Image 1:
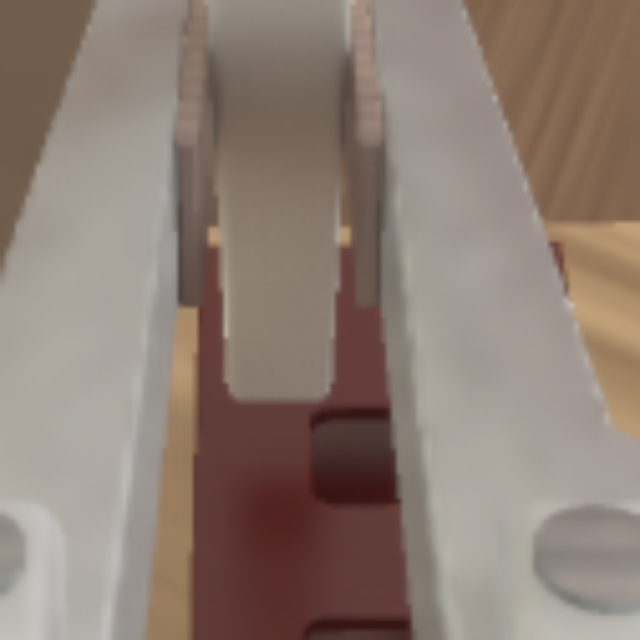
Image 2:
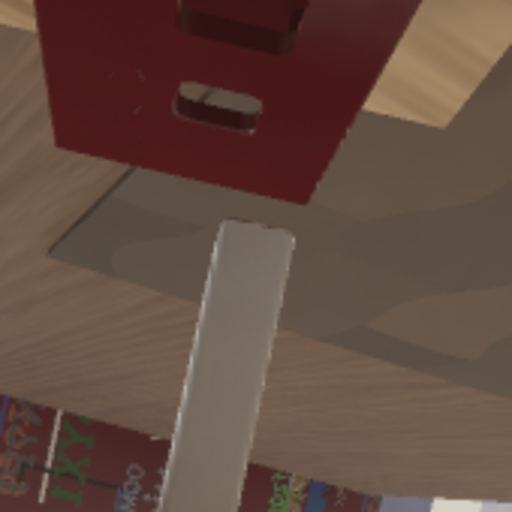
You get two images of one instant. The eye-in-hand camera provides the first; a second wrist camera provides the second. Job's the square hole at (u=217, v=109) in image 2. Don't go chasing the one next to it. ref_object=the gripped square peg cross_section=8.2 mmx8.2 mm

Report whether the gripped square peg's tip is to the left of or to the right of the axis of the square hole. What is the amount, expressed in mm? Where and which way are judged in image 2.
Right, 7.1 mm

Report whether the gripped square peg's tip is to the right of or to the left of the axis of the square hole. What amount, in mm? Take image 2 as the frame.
Right, 7.1 mm

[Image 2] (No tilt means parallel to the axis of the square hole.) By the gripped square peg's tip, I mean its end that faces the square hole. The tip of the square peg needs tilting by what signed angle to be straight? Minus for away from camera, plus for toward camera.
+8°

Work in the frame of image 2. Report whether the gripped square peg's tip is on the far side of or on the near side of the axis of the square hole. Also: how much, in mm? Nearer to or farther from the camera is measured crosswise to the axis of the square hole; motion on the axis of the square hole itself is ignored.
Far side, 2.2 mm

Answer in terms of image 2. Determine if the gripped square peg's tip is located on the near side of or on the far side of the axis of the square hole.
Far side

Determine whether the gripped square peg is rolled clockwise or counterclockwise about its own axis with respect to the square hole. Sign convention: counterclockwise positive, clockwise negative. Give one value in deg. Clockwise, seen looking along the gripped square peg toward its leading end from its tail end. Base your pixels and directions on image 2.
-1
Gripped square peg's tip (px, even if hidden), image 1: (279, 355)
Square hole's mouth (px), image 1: (365, 454)
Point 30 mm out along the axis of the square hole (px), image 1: (378, 231)
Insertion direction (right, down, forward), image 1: [0.00, 0.74, 0.67]
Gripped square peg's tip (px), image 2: (254, 239)
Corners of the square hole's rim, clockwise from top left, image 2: (179, 80), (264, 100), (252, 135), (174, 117)
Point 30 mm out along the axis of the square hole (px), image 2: (156, 386)
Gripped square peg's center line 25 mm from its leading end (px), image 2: (208, 456)
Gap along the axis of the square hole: 11.7 mm
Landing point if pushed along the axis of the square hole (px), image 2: (279, 131)
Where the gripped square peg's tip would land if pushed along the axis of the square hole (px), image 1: (279, 435)

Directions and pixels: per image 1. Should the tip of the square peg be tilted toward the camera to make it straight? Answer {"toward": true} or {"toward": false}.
{"toward": true}
